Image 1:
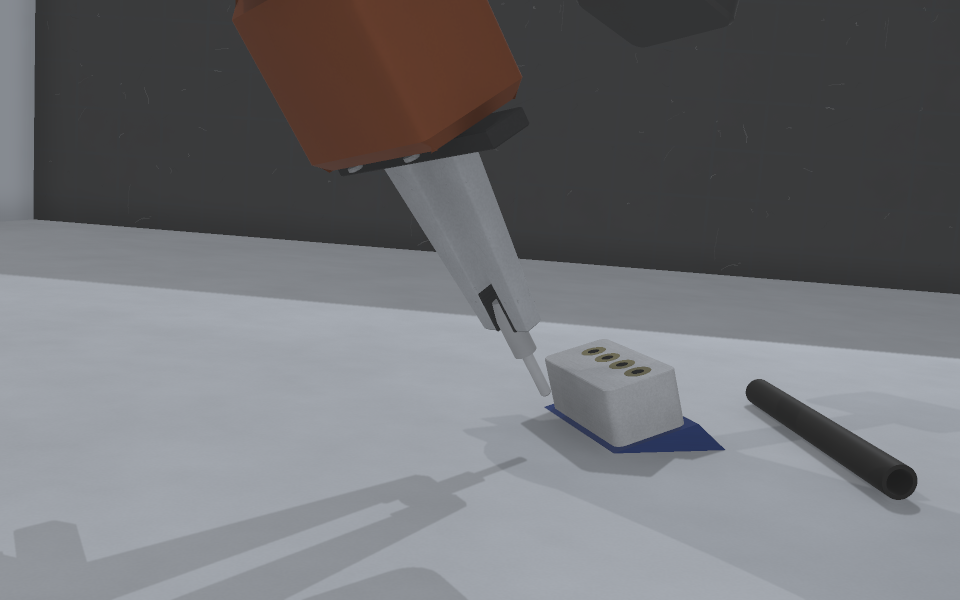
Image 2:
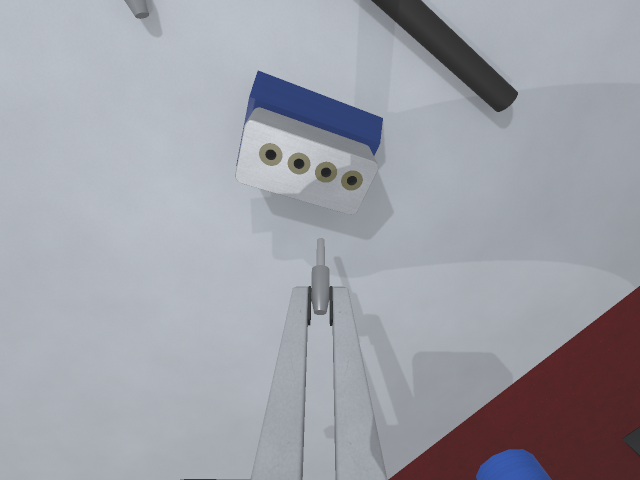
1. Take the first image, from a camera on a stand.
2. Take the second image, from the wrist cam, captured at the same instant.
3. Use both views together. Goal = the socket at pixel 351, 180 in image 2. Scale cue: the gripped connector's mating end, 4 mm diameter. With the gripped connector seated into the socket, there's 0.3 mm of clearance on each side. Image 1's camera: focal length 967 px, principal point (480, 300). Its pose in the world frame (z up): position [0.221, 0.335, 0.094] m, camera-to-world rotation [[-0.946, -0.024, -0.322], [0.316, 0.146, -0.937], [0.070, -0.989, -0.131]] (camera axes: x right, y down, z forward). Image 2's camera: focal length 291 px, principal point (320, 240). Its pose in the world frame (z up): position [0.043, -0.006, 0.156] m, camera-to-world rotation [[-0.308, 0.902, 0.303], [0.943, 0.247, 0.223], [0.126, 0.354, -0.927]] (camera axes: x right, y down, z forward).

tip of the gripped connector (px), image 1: (546, 394)
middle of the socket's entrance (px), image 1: (637, 371)
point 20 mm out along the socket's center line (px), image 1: (627, 319)
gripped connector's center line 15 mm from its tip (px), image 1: (529, 359)
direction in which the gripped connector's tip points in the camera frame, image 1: [0.43, 0.84, 0.33]
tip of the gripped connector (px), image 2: (320, 239)
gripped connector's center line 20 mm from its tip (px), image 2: (320, 273)
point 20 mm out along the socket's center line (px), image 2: (357, 202)
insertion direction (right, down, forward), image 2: [-0.03, -0.60, 0.80]
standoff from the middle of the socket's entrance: 1.6 mm
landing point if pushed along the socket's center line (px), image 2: (320, 237)
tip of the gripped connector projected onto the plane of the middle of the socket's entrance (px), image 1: (547, 398)

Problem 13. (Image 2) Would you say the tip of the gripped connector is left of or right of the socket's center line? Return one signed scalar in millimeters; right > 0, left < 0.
-18.6

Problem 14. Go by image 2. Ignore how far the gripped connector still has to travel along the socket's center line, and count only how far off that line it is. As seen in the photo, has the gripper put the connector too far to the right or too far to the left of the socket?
It has put it too far to the left.

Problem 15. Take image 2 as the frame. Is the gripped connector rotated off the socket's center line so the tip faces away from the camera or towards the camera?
towards

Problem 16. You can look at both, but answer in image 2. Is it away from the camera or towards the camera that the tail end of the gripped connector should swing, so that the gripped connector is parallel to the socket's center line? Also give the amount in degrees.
15 deg towards

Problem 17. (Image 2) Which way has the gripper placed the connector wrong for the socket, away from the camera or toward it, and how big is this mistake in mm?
Away from the camera, 29.4 mm.

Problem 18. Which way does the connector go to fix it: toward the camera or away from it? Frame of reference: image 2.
Toward the camera, 29.4 mm.

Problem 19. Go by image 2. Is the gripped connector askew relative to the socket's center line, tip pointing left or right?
right

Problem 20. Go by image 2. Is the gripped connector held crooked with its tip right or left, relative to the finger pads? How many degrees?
0 deg
